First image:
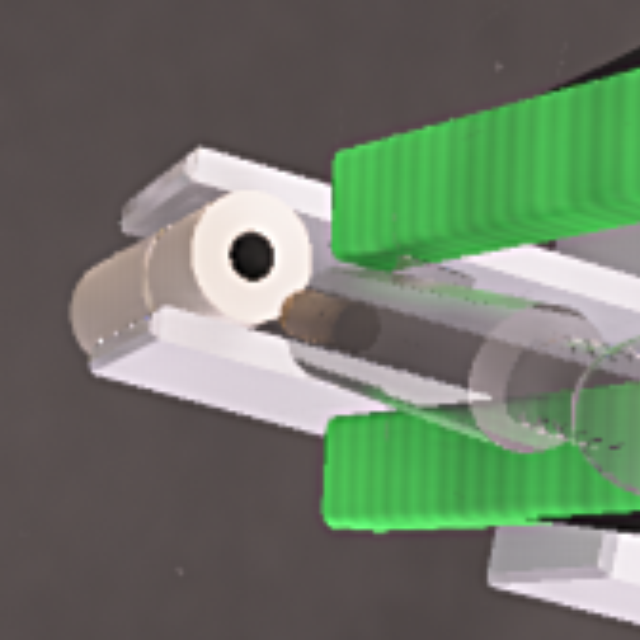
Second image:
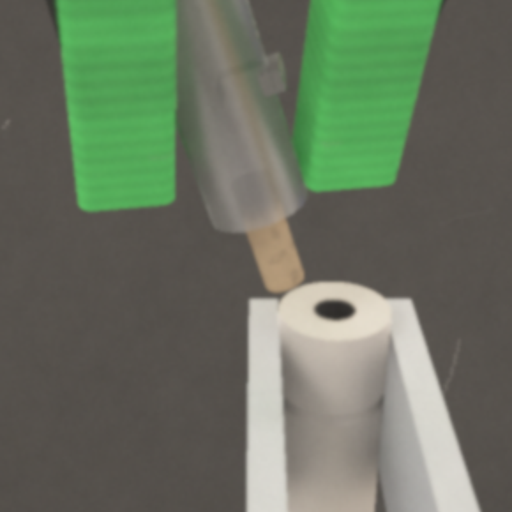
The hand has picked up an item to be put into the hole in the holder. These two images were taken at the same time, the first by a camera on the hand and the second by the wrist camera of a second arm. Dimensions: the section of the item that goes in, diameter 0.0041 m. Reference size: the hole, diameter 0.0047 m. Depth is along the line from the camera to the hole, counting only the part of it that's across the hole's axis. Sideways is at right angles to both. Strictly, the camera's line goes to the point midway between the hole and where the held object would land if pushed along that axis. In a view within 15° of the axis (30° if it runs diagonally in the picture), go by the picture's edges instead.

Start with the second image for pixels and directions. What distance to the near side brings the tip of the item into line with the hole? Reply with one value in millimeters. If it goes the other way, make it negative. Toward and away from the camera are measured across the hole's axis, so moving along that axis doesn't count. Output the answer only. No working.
-3.6

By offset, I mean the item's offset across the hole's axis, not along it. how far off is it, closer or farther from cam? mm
closer, 3.6 mm

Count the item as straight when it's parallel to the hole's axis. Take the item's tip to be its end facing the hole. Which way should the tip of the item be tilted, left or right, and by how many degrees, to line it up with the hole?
Left, 17.7 degrees

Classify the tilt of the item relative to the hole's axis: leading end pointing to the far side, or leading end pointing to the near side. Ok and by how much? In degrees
0.4° to the near side
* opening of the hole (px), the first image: [252, 256]
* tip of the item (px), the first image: [300, 313]
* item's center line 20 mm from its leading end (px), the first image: [403, 341]
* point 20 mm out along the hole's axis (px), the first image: [372, 202]
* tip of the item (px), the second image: [285, 281]
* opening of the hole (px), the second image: [334, 309]
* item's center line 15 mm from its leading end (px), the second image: [239, 148]
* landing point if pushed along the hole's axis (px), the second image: [284, 325]
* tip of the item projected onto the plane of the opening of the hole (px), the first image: [270, 323]

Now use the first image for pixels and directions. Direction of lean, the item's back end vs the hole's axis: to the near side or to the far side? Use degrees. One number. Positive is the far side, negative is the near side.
-11.8

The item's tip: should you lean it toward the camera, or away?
toward
